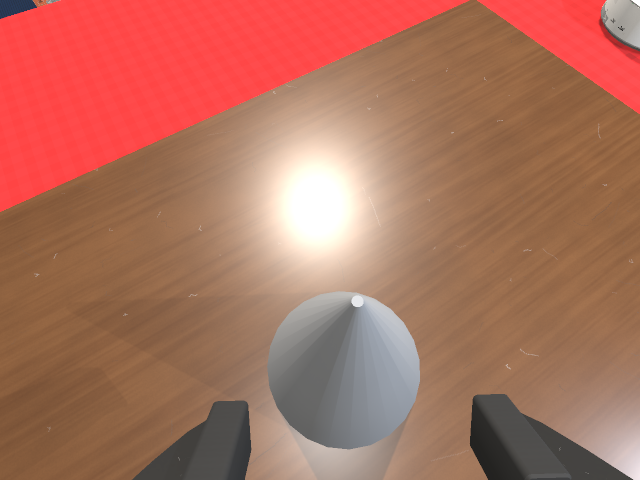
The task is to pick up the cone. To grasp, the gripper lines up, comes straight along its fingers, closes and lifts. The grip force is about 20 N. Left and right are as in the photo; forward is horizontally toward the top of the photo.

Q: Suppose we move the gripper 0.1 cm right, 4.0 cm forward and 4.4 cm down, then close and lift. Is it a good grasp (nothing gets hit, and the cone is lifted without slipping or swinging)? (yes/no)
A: yes

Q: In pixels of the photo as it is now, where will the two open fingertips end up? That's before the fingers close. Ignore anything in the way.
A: (277, 323) and (418, 319)

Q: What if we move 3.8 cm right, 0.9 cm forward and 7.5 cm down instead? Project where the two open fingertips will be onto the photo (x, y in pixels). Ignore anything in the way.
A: (367, 412) and (498, 408)

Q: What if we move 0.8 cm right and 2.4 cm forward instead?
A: (283, 335) and (481, 330)

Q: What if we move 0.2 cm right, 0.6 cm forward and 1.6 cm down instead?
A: (268, 406) and (457, 401)

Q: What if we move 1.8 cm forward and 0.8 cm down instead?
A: (259, 361) and (450, 356)

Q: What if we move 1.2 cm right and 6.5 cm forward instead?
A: (301, 215) and (472, 211)

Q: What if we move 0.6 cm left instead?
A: (228, 426) and (448, 420)

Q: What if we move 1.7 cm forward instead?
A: (255, 360) and (459, 355)
